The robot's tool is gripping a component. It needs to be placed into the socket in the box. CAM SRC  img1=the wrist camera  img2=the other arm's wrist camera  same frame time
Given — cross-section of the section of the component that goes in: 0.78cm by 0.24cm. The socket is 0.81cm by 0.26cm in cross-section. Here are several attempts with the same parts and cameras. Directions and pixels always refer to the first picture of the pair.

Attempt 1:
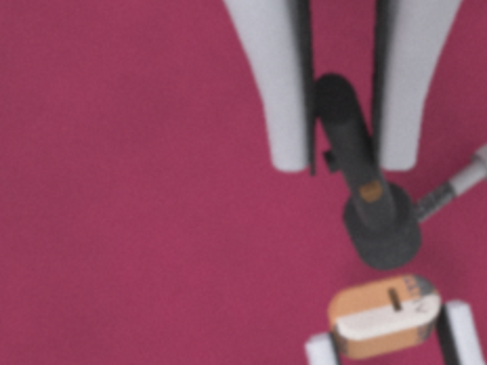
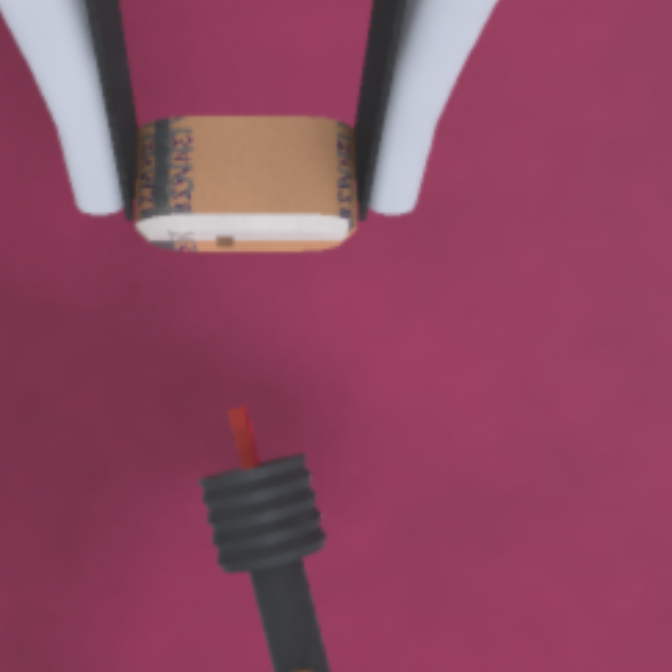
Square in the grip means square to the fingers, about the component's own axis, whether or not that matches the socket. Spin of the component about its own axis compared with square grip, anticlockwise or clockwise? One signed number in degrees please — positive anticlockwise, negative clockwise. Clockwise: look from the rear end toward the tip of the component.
+19

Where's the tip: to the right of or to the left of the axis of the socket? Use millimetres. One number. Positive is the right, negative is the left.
-1.6

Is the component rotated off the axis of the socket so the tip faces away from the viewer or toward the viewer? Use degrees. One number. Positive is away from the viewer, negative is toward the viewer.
+4

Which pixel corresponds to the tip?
(394, 256)

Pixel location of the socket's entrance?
(394, 299)

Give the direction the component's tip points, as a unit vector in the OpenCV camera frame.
[0.24, 0.40, 0.89]

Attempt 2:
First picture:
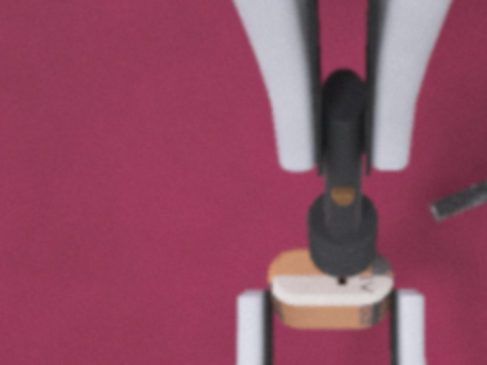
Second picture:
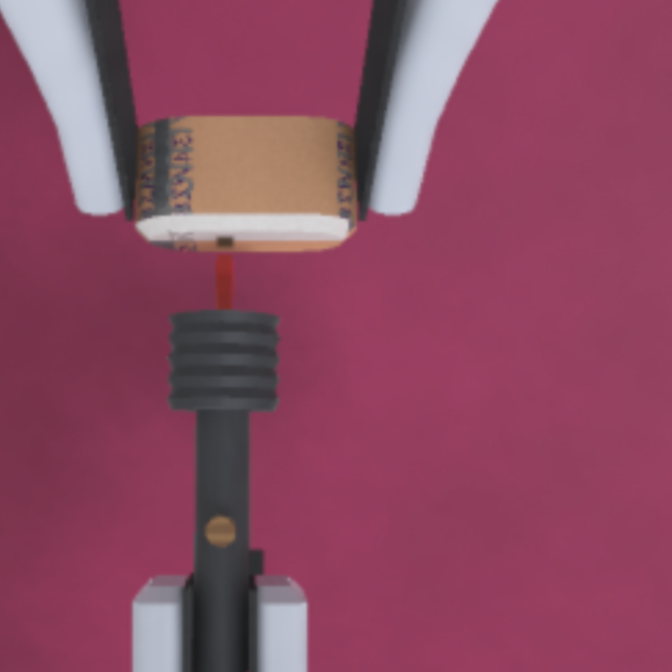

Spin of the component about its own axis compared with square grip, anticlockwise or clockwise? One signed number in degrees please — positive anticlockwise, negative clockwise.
0

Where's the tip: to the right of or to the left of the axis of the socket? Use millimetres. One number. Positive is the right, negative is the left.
0.0

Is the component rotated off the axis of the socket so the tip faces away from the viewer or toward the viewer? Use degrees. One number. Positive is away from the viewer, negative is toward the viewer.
0

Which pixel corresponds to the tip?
(342, 266)

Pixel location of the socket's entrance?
(342, 271)

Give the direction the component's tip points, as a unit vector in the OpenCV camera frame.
[-0.01, 0.45, 0.89]

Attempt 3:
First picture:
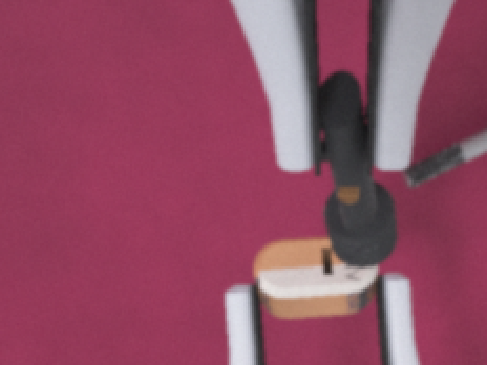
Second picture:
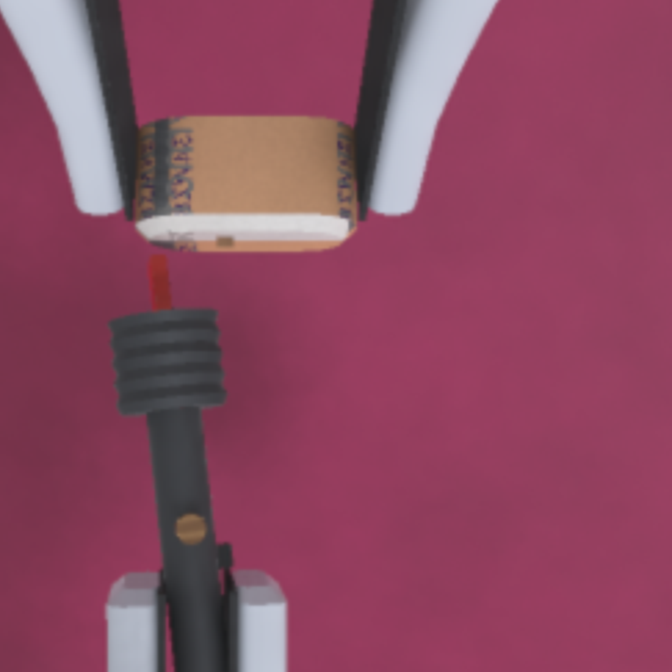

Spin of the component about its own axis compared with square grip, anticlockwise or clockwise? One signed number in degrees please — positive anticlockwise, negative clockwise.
-5

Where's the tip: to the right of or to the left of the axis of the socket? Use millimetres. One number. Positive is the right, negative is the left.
+10.3

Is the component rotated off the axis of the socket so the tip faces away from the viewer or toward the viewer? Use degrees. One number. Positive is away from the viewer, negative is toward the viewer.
0

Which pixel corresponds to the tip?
(366, 252)

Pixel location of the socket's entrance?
(327, 261)

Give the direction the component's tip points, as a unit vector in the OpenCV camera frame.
[0.11, 0.38, 0.92]

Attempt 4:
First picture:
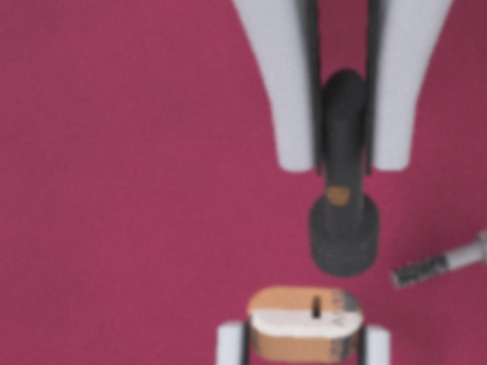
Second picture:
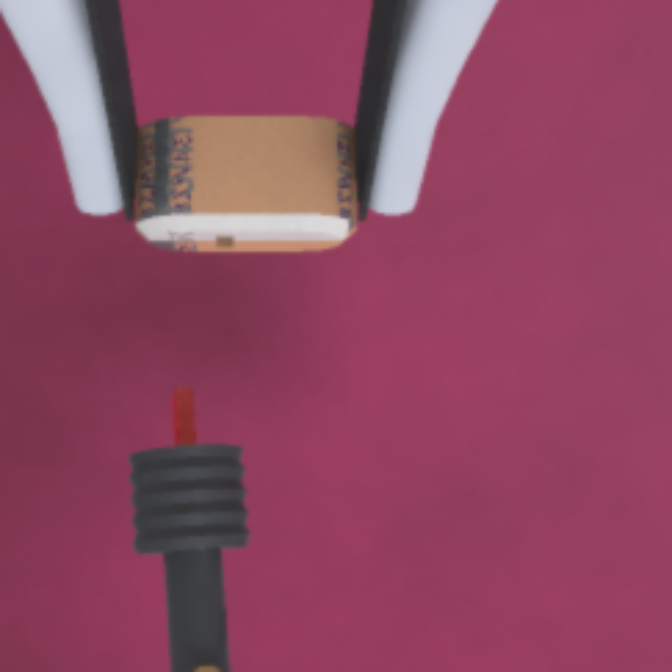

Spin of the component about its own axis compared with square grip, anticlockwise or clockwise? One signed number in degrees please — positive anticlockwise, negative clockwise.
-10

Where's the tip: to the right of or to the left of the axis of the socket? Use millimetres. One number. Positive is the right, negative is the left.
+6.5

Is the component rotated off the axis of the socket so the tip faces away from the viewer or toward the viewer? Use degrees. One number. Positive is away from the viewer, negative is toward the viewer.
+8

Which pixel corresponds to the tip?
(344, 265)

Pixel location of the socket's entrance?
(316, 307)

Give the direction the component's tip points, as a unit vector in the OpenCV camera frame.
[0.00, 0.45, 0.89]

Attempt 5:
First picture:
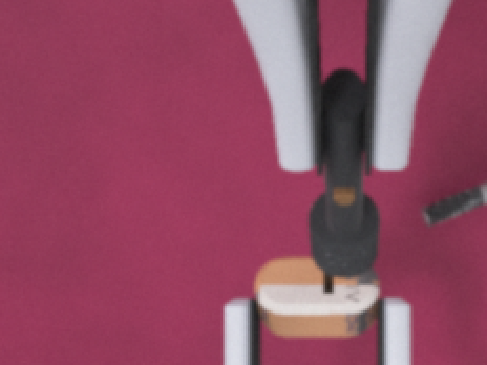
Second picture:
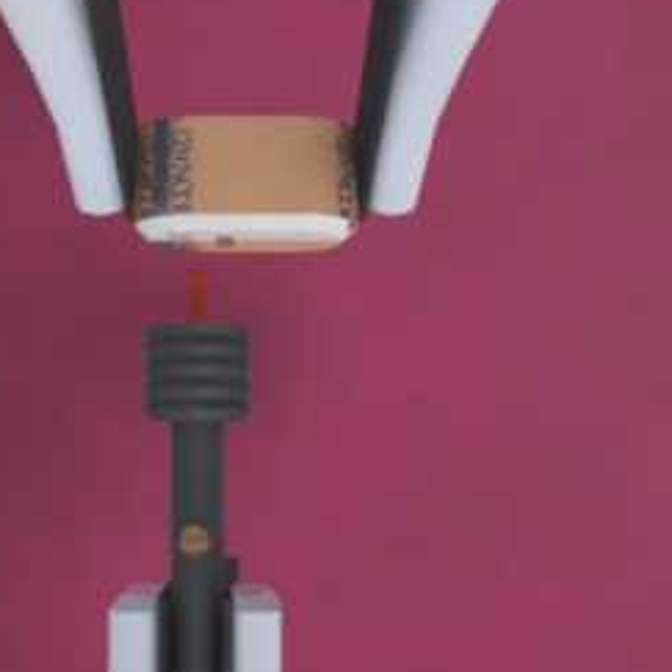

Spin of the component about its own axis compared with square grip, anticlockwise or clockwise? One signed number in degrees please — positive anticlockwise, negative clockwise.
0

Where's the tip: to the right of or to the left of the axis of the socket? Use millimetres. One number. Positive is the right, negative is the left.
+4.3

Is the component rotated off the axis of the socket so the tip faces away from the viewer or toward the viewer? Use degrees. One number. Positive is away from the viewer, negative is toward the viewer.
0

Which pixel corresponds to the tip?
(344, 265)

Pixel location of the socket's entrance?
(328, 280)

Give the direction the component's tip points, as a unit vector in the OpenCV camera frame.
[0.00, 0.45, 0.89]

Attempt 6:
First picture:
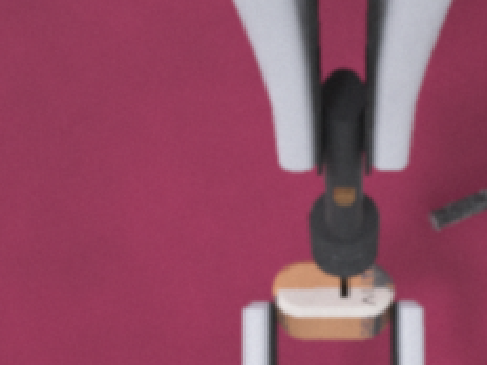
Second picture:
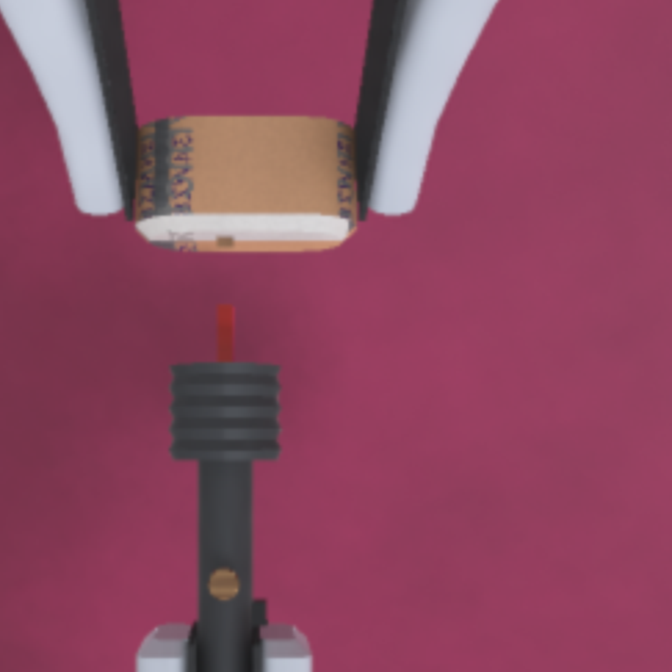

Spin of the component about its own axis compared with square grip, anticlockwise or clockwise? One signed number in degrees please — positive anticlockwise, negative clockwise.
0

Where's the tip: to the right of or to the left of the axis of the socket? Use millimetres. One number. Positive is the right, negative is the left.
0.0

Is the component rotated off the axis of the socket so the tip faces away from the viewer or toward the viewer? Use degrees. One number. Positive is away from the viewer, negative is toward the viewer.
0

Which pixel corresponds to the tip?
(344, 265)

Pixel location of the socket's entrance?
(344, 284)

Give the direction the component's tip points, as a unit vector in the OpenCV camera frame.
[0.00, 0.45, 0.89]
